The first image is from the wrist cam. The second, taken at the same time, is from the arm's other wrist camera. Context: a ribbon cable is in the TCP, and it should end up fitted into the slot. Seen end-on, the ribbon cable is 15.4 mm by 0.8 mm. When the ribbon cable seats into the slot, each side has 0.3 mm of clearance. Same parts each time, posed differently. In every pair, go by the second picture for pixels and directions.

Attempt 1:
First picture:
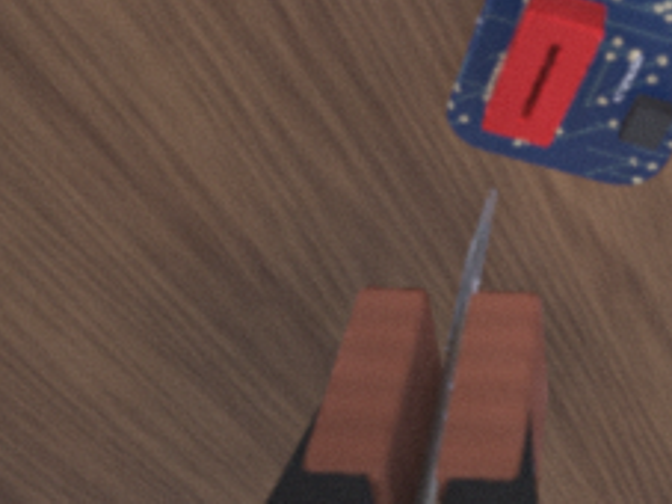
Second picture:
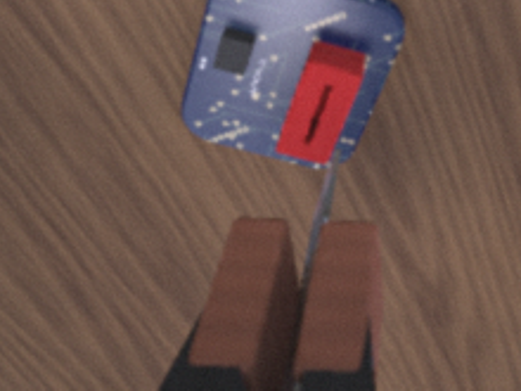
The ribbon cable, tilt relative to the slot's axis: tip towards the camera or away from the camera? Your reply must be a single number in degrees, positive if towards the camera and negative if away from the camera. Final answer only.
1
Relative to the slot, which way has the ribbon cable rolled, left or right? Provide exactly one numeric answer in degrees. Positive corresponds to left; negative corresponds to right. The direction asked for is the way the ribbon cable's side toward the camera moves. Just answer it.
3
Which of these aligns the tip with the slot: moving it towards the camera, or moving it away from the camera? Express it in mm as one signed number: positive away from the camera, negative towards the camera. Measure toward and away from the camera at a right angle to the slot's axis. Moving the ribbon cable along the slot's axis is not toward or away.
7

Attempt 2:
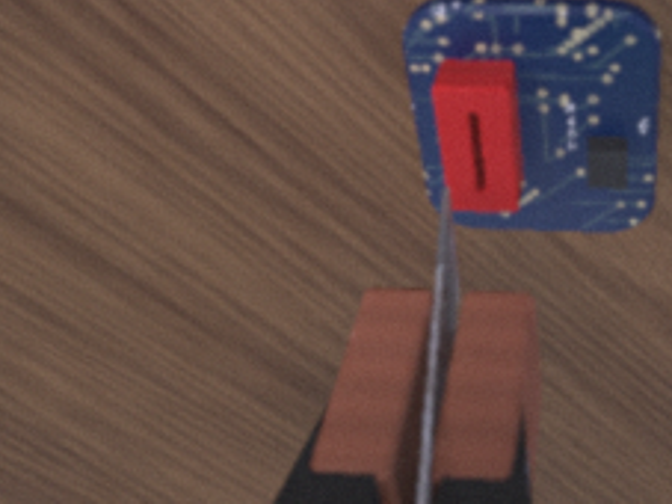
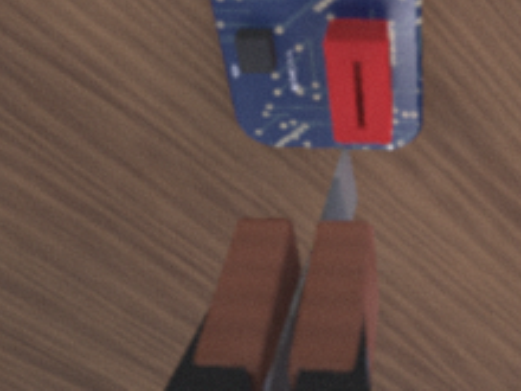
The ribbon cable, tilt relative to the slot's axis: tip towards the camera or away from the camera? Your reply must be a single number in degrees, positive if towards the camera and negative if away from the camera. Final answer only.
9
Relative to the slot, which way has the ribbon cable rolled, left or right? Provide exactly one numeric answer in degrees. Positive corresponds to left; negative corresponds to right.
0
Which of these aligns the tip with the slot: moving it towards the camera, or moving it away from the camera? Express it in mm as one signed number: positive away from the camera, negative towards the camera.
-1

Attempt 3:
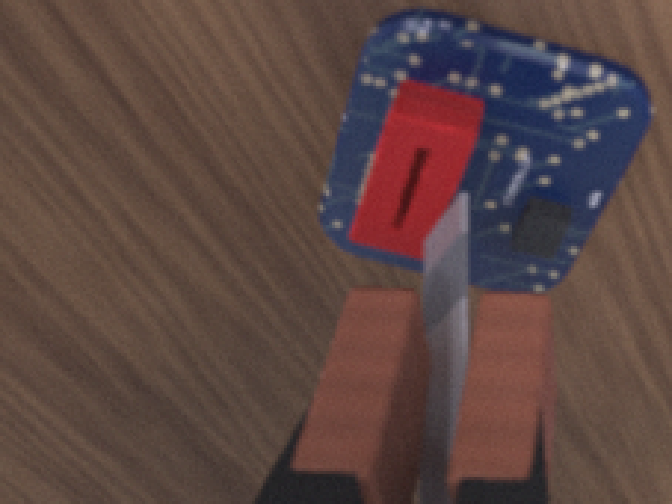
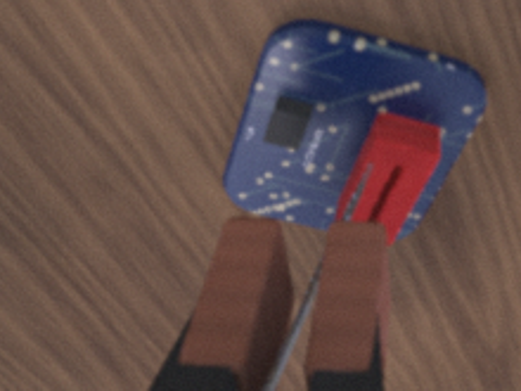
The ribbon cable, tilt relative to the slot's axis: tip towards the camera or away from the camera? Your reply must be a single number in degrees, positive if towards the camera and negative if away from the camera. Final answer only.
-16
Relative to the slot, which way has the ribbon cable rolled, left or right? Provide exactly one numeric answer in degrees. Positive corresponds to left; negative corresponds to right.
-3
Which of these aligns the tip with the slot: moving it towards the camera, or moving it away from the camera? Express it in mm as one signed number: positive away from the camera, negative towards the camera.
1

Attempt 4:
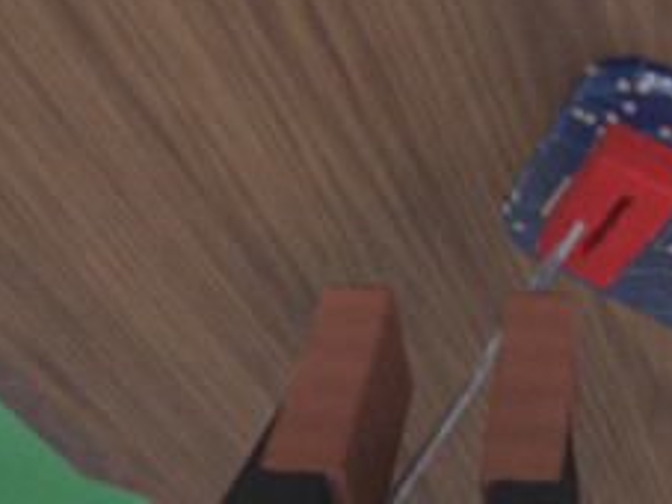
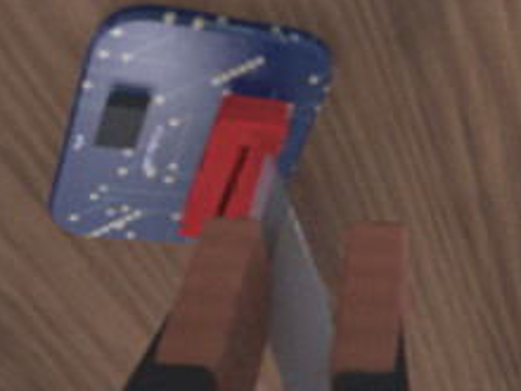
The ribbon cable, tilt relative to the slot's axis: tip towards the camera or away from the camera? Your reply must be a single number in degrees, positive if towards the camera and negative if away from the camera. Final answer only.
-10
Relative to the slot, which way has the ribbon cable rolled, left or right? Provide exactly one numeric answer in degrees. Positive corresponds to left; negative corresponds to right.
1

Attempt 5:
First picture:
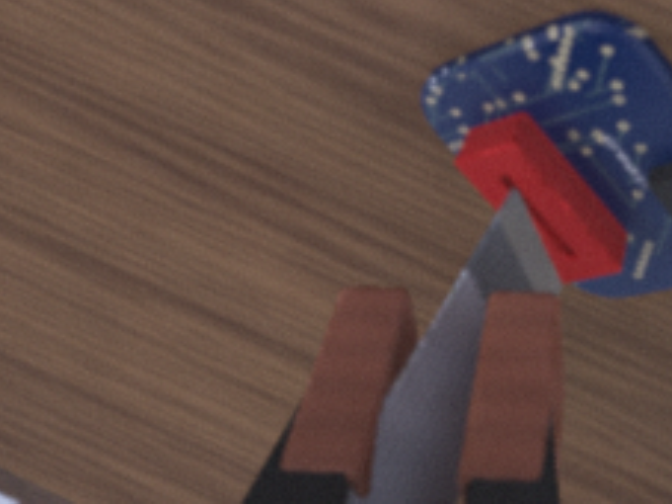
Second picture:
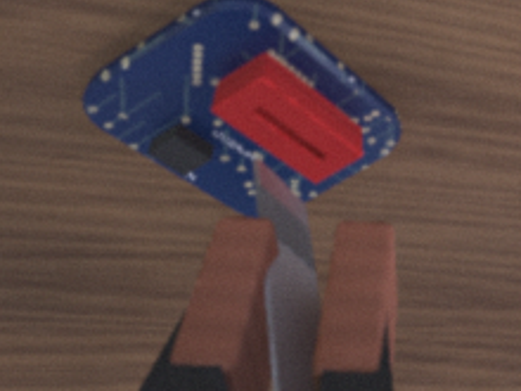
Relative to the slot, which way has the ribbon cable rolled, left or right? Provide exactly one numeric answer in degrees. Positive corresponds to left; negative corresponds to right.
-13
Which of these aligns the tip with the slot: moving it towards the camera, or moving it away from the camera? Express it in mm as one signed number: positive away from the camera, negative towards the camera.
-4

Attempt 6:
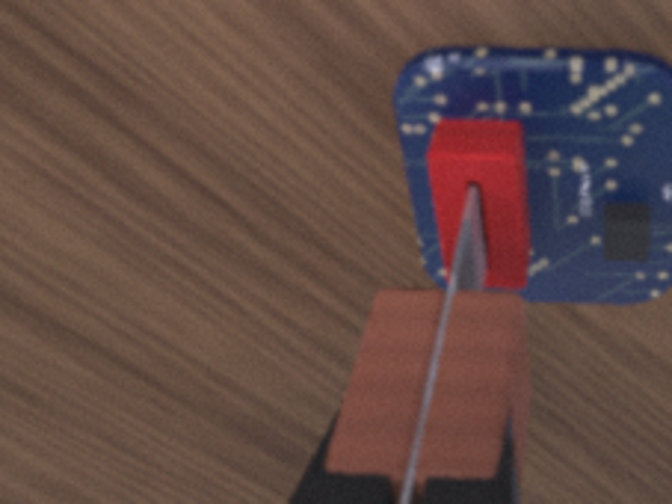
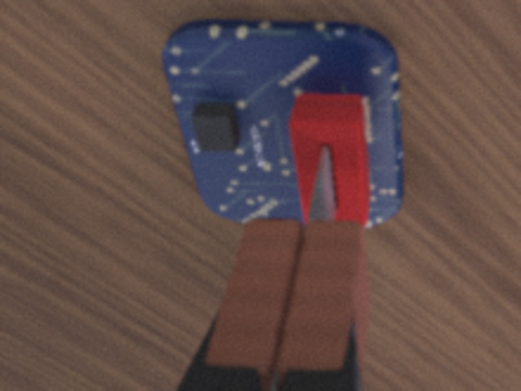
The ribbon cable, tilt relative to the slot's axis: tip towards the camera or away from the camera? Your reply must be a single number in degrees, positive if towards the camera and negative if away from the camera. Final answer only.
0
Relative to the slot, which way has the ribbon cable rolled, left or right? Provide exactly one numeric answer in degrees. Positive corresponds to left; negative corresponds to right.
0
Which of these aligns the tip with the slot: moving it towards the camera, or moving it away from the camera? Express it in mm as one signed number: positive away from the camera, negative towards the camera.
0
